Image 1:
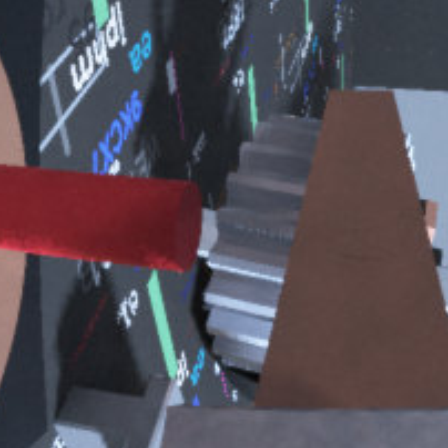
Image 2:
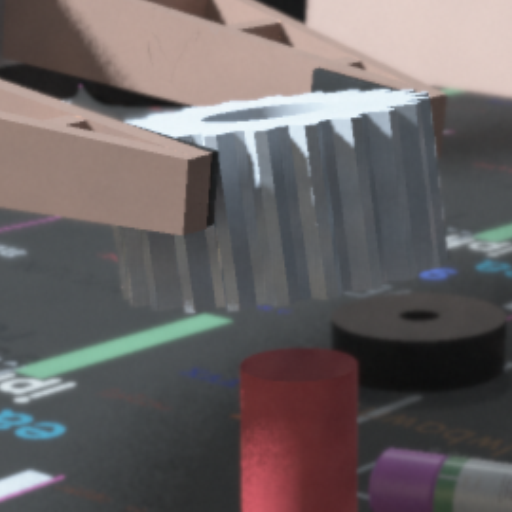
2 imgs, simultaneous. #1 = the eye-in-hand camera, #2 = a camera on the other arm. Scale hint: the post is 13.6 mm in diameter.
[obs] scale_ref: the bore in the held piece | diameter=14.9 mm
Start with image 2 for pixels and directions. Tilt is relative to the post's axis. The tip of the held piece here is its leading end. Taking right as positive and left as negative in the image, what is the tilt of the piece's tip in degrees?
7°
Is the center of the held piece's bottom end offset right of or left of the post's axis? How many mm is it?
Left, 1 mm
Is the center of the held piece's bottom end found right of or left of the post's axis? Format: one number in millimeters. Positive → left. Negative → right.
1
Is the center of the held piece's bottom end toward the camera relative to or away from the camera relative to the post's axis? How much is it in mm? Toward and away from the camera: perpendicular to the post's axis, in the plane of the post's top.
Away, 1 mm
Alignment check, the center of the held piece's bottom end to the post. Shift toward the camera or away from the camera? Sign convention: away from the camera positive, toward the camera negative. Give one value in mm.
-1
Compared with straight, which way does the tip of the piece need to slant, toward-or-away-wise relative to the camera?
Away from the camera
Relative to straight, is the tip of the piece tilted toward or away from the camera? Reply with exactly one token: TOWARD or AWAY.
TOWARD
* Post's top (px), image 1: (189, 226)
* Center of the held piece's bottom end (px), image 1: (257, 239)
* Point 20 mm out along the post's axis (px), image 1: (321, 238)
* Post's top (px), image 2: (299, 364)
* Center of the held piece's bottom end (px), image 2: (288, 274)
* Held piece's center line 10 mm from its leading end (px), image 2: (277, 190)
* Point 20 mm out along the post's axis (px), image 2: (297, 199)
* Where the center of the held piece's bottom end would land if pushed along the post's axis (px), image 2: (289, 362)
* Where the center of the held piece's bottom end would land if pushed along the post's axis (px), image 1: (186, 233)
